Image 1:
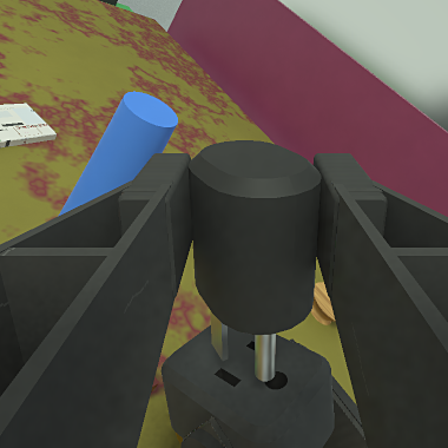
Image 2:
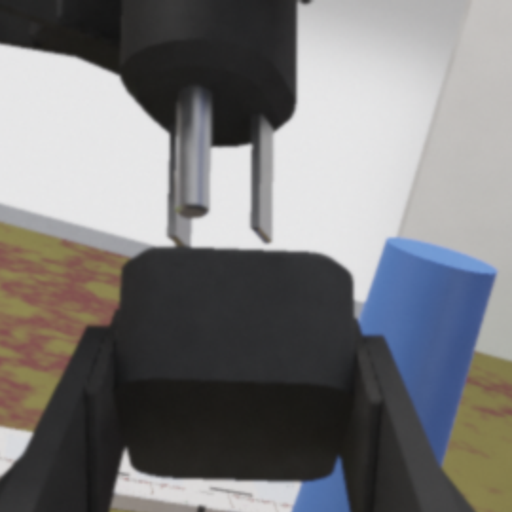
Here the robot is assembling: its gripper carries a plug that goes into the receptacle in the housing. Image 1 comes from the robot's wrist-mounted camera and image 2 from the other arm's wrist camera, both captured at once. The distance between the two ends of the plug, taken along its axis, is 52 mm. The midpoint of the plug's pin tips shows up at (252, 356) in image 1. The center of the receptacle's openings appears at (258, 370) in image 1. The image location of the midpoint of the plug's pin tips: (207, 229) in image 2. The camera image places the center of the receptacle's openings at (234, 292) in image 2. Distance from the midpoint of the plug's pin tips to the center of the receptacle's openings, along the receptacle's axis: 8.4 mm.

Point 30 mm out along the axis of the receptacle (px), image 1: (246, 266)
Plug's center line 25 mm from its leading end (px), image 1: (252, 269)
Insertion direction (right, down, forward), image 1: [0.10, 0.97, 0.23]
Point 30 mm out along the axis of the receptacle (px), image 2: (240, 110)
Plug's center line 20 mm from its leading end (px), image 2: (210, 97)
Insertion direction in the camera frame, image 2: [-0.01, 0.95, -0.32]
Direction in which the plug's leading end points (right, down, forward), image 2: [-0.01, 0.98, -0.17]
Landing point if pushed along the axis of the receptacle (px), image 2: (205, 282)
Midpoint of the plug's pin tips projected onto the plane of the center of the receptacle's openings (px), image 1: (255, 385)

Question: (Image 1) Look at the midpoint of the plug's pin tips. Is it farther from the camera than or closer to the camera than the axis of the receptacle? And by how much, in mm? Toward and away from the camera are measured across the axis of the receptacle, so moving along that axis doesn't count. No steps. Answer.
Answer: 4.7 mm closer

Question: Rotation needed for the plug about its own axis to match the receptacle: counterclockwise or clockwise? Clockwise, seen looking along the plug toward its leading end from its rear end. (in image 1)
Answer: Counterclockwise

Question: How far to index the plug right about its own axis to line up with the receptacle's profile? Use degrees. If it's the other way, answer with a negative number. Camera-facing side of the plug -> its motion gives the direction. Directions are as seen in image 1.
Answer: 19

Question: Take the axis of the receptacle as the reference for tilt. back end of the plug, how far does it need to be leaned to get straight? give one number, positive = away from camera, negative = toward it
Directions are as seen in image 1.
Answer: +7°

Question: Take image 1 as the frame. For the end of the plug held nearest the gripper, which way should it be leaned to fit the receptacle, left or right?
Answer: left
